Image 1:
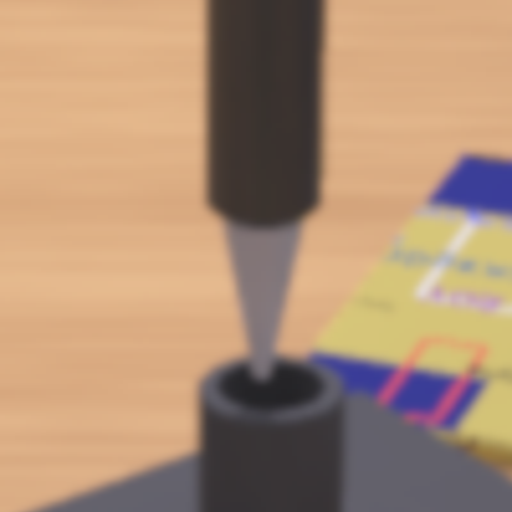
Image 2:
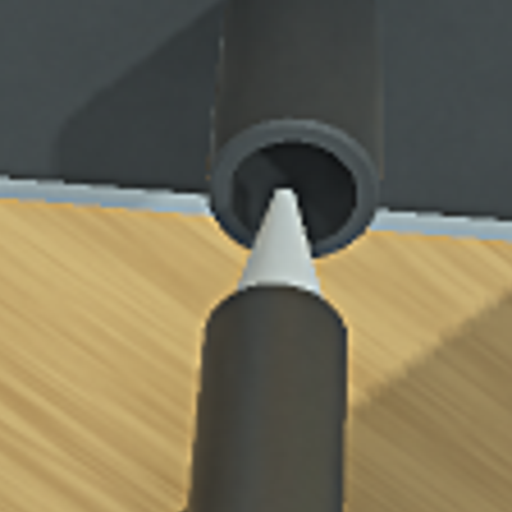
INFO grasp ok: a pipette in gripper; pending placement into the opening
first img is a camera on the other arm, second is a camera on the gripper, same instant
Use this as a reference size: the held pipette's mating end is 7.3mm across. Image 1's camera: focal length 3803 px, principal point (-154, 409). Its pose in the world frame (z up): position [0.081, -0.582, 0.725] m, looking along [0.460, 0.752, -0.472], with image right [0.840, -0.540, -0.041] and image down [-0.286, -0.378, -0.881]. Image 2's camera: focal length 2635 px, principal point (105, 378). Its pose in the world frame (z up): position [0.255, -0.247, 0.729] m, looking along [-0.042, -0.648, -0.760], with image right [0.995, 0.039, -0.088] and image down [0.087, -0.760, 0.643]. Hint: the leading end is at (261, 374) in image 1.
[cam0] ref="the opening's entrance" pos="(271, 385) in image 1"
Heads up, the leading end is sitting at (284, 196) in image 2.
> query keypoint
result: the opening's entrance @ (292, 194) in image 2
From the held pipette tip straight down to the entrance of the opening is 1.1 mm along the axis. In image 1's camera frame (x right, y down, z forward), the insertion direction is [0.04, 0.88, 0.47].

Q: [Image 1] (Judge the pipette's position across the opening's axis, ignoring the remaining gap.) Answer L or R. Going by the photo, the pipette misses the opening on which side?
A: L

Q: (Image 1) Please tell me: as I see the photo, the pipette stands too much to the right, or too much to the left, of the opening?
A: Too much to the left

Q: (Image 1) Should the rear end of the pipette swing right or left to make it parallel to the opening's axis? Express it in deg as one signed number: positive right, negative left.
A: 0
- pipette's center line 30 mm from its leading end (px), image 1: (265, 43)
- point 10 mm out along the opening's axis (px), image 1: (272, 279)
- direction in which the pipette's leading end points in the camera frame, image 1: [0.04, 0.88, 0.47]
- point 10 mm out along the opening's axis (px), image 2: (288, 280)
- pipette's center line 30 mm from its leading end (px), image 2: (267, 479)
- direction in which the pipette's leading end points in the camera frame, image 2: [0.09, -0.64, 0.76]
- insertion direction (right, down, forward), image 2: [0.09, -0.64, 0.76]
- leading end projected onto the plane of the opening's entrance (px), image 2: (284, 187)
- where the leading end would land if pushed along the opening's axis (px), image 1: (261, 385)

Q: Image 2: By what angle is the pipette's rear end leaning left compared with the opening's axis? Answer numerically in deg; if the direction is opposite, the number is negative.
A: 0
